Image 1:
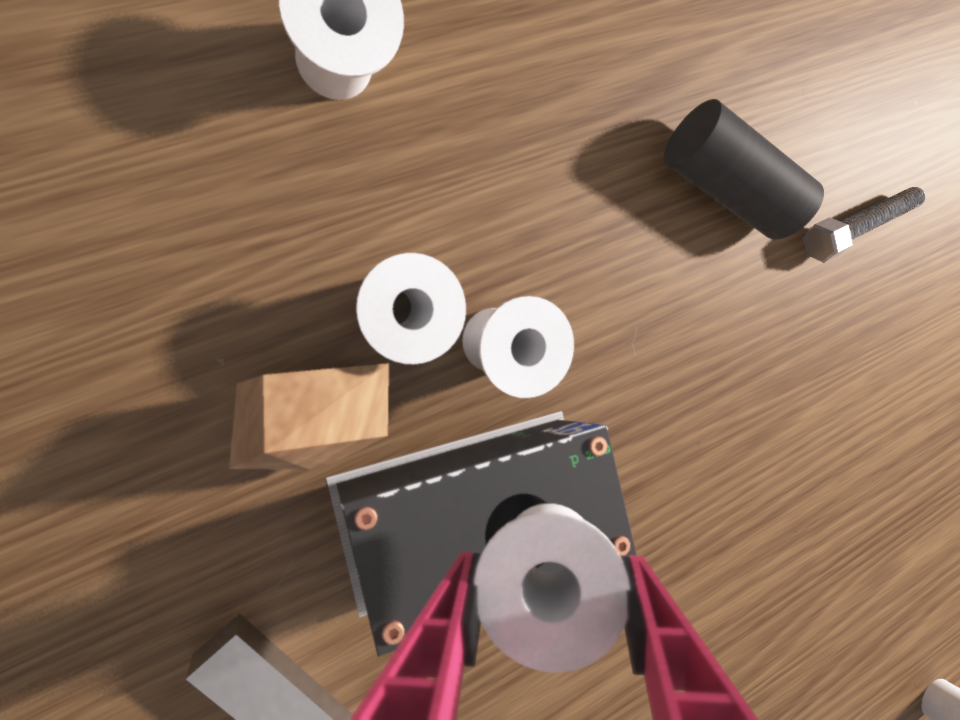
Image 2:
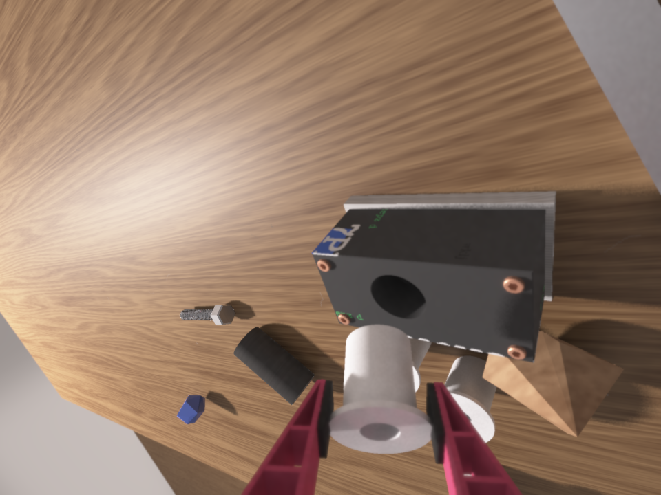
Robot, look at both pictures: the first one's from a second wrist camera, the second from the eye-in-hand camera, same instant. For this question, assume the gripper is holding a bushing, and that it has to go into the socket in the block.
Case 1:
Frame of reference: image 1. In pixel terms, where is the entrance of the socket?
[522, 533]
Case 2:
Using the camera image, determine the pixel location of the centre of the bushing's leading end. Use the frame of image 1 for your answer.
[549, 549]
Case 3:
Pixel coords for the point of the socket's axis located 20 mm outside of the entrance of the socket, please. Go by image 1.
[549, 551]
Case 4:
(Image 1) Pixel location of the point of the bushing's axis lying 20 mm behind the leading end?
[550, 573]
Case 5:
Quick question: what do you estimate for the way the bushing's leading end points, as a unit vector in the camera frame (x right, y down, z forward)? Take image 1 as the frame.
[0.12, 0.07, 0.99]
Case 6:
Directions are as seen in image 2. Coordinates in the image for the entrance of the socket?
[397, 297]
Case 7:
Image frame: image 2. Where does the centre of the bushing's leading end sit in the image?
[378, 344]
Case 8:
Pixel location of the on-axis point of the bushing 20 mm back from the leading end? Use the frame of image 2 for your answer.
[379, 395]
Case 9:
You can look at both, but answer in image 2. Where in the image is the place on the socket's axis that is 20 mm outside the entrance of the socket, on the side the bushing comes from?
[378, 333]
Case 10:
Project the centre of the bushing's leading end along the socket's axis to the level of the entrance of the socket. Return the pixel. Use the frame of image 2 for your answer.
[400, 301]
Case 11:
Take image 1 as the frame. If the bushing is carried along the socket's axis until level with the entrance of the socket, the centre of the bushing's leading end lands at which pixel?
[517, 527]
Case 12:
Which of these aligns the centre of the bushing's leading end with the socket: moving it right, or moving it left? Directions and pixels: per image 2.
Left
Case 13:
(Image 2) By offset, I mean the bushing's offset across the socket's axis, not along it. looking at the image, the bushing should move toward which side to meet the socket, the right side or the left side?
the left side
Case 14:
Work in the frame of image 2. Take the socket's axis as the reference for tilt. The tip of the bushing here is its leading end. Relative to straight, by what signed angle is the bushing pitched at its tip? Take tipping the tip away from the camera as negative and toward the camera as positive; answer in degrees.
-6.5°
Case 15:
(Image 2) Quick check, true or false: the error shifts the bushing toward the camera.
False
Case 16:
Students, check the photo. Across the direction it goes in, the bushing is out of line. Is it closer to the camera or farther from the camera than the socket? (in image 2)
Farther
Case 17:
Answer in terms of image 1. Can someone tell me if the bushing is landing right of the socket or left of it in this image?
It's landing left of it.
